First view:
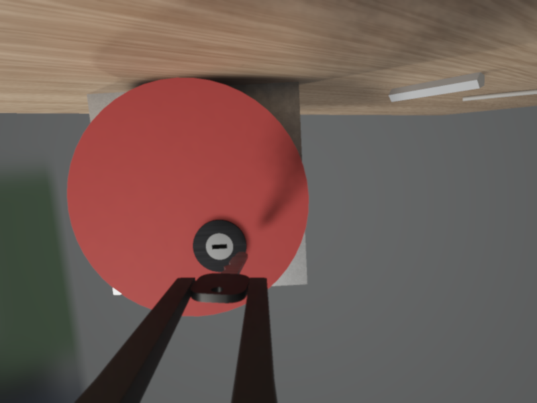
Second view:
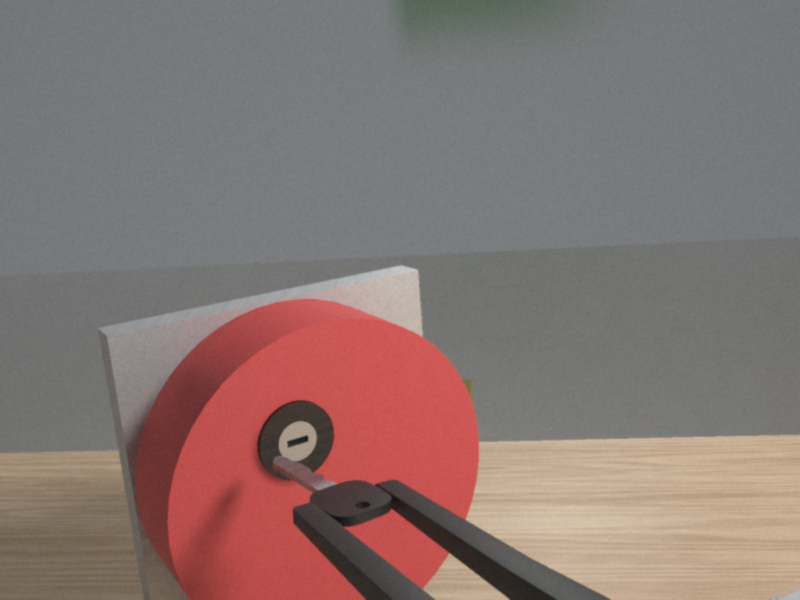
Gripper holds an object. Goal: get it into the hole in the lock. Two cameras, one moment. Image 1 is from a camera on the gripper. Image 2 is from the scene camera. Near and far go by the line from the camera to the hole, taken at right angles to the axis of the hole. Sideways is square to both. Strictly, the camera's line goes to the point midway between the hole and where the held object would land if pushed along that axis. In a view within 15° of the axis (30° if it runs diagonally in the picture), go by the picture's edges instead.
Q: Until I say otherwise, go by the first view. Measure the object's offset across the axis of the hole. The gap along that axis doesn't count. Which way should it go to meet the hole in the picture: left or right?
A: Left
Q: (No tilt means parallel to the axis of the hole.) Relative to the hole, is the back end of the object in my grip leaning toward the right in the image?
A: No
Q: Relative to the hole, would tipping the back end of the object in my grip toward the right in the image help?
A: Yes
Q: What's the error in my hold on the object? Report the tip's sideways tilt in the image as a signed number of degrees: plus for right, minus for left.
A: 6.0°
